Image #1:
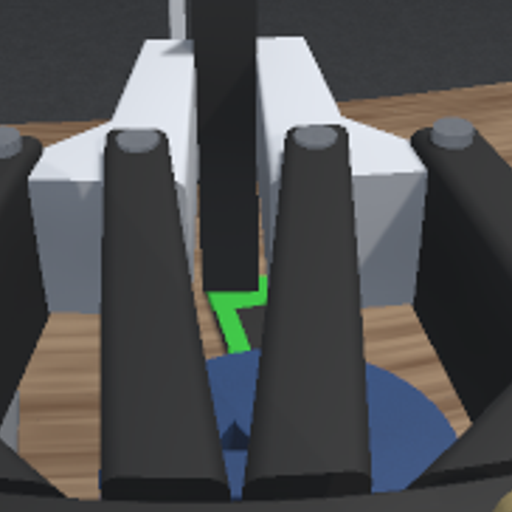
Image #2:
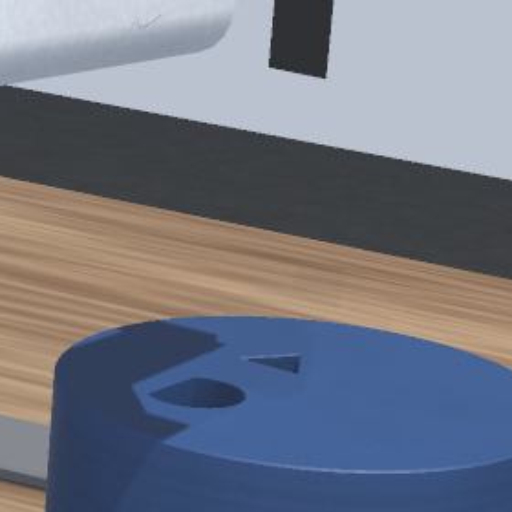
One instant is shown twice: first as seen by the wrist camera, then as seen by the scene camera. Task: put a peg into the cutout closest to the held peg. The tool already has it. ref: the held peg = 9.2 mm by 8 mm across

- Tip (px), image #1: (230, 282)
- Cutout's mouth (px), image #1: (234, 440)
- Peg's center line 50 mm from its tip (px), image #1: (223, 1)
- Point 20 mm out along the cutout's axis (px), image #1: (232, 371)
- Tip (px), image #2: (307, 71)
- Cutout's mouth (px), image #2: (279, 361)
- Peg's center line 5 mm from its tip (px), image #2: (310, 34)
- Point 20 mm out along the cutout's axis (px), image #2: (292, 223)
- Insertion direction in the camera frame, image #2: [-0.10, 0.94, 0.33]
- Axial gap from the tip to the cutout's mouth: 41.3 mm
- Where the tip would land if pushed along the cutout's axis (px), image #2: (279, 361)
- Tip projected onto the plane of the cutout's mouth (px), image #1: (234, 440)
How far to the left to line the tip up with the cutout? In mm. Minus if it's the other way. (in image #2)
0.0
